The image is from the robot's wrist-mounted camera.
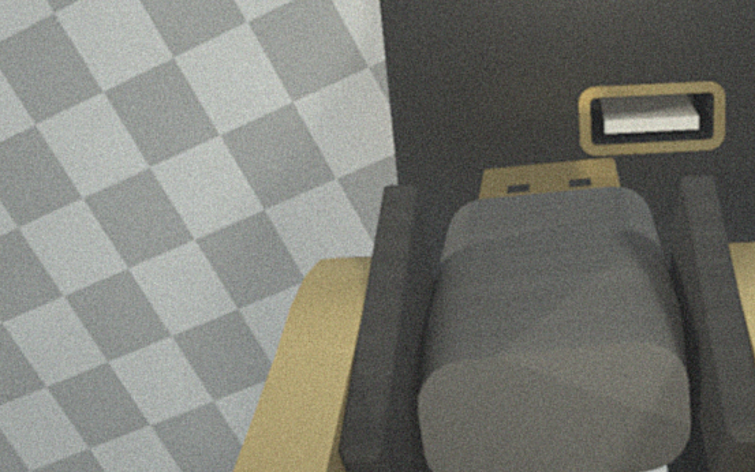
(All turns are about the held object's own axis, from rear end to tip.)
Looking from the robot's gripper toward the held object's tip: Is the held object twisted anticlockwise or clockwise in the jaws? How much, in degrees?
Anticlockwise, 4°
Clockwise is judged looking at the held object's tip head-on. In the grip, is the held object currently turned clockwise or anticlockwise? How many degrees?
Clockwise, 4°
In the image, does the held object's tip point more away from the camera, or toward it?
Away
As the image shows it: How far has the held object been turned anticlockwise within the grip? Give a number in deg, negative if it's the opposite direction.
4
